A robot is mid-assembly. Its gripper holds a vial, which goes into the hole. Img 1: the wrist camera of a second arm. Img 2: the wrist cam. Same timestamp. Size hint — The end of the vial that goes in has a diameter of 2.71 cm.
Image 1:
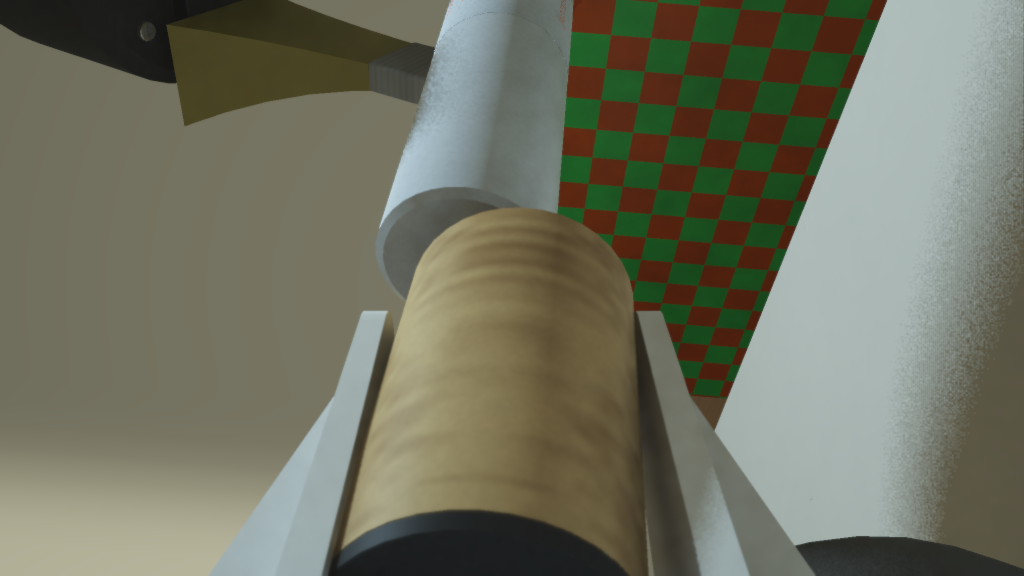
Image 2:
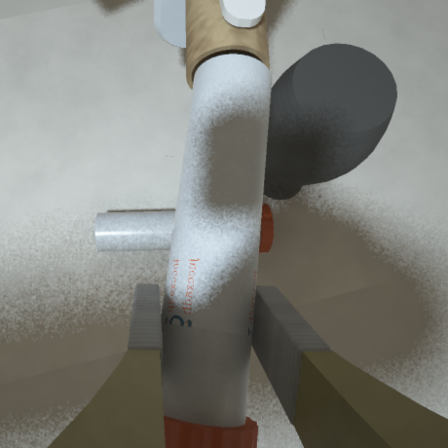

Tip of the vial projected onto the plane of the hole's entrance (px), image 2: (231, 58)
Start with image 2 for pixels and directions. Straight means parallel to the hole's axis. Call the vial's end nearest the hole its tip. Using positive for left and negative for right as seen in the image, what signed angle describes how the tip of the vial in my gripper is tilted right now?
-7°
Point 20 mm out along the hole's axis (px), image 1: (530, 233)
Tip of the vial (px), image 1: (463, 264)
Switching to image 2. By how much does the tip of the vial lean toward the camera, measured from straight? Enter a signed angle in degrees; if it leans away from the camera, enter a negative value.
-2°
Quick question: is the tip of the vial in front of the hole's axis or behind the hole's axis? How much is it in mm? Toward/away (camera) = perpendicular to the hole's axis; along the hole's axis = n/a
9.3 mm in front
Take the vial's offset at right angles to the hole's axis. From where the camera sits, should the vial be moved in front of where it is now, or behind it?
behind
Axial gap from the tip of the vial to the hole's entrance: 8.9 mm
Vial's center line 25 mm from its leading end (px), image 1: (481, 171)
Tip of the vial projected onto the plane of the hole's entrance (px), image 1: (455, 297)
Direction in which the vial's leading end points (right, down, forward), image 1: [-0.08, 0.66, -0.75]
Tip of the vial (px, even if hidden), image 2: (232, 79)
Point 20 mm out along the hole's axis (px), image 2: (229, 121)
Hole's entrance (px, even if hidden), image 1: (521, 304)
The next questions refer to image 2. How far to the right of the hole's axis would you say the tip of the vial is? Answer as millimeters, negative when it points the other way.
1.8
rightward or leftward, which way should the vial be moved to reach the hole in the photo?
leftward
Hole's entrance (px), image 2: (227, 75)
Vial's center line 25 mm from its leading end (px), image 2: (225, 142)
